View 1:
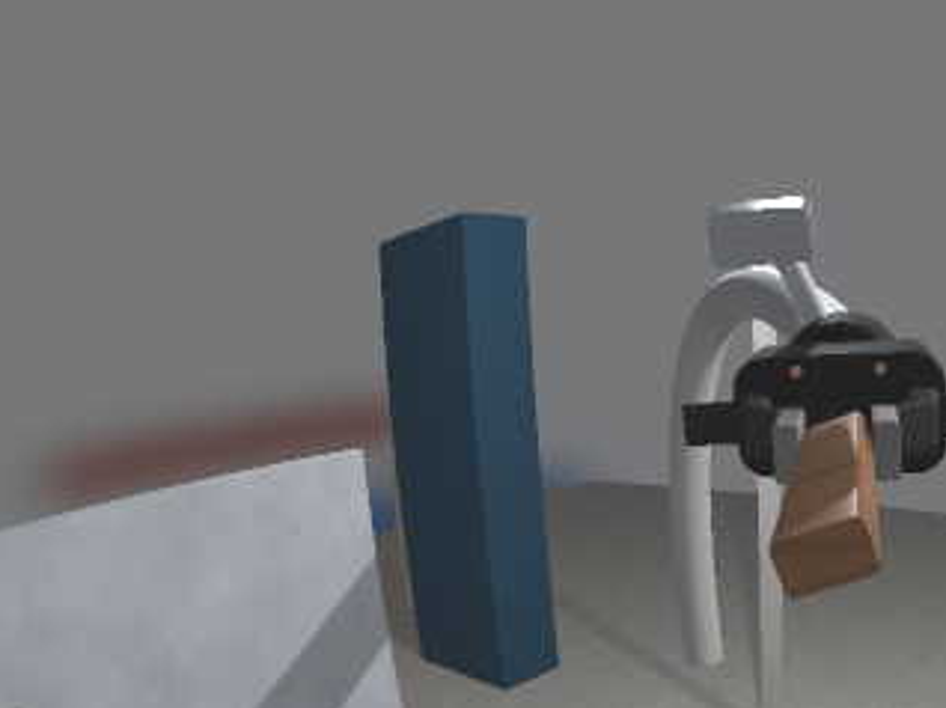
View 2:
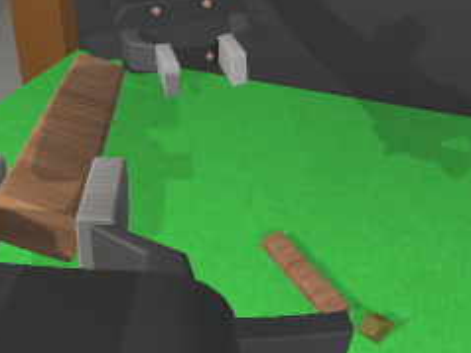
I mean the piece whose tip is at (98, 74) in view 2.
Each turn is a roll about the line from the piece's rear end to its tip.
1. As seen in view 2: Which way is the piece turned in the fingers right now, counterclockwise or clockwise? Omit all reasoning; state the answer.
Clockwise
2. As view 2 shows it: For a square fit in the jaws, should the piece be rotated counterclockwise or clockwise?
Counterclockwise
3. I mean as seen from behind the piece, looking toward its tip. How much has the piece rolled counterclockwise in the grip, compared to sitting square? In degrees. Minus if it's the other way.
-17
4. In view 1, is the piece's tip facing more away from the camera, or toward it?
Toward
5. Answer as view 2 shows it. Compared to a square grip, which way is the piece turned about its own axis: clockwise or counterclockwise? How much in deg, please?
Clockwise, 17°
